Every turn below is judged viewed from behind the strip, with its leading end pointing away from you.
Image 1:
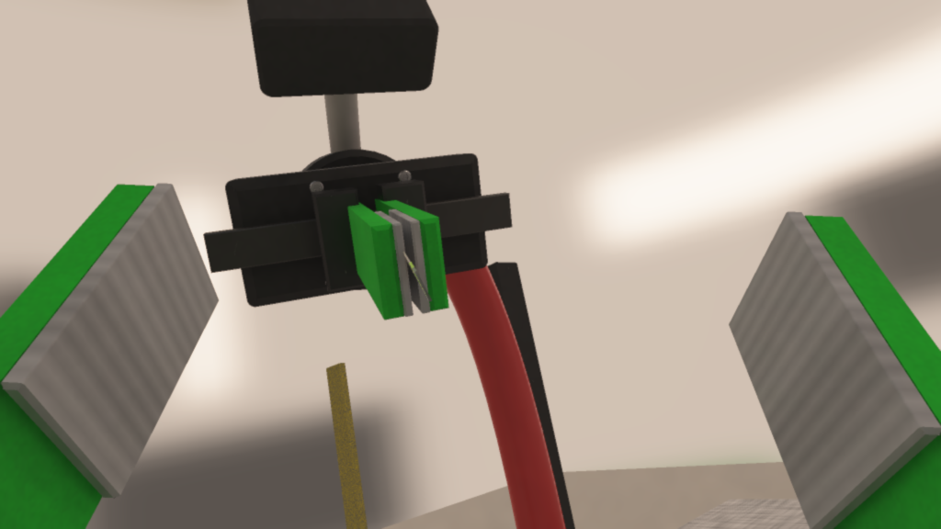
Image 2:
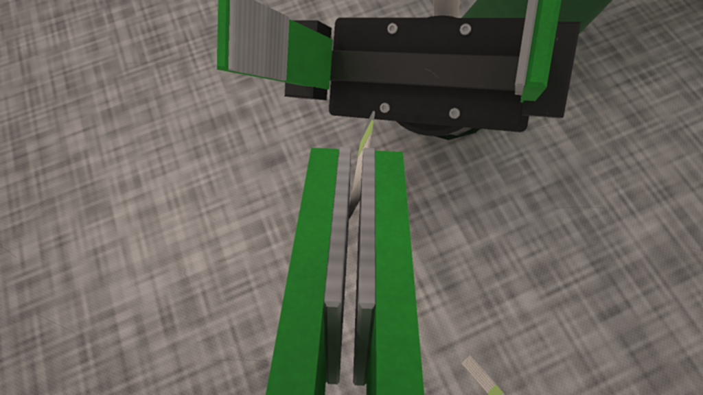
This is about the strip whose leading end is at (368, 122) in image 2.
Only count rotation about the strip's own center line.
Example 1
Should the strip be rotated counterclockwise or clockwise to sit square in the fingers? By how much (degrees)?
counterclockwise, 19°

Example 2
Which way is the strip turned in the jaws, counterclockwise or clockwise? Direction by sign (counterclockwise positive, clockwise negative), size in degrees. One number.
-19
